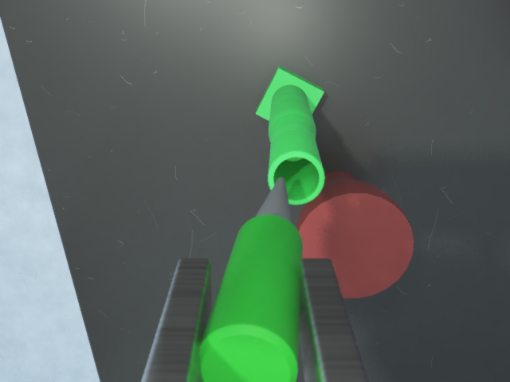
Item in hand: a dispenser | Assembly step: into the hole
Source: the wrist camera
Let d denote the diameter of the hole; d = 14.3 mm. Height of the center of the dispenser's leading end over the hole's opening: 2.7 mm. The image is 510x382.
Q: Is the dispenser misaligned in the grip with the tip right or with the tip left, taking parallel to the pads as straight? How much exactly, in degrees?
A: Right, 6°
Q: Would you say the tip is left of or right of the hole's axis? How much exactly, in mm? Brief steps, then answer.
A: Tip at (281, 181), hole at (296, 179)
Gap along the axis ≈ 2.7 mm
Pushed straight in, it lands at (281, 178)
Its miss has a component of 15.0 px left
Scale that way ≈ 3.22 px/mm
Offset = 15.0 / 3.22 = 4.7 mm
=> Left, 4.7 mm
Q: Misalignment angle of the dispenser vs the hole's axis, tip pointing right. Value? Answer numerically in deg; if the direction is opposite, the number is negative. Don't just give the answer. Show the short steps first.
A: Tip at (281, 181)
50 mm back along its center line: (267, 255)
If it were straight, that would be at (280, 256)
The difference has a component of 13.6 px left
At about 4.72 px/mm, that's 13.6 / 4.72 = 2.9 mm
Its tail end leans asin(2.9 / 50) = 3° that way, so its tip points right
=> 3
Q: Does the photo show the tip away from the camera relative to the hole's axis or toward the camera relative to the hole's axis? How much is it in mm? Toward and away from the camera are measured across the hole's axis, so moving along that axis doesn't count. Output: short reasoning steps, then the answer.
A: Tip at (281, 181), hole at (296, 179)
Gap along the axis ≈ 2.7 mm
Pushed straight in, it lands at (281, 178)
Its miss has a component of 1.5 px toward the camera
Scale that way ≈ 3.04 px/mm
Offset = 1.5 / 3.04 = 0.5 mm
=> Toward, 0.5 mm
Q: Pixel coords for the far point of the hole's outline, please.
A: (297, 200)
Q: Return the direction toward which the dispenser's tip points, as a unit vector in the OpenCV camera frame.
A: [0.11, -0.33, 0.94]
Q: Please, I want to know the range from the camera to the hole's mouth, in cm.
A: 15.5 cm
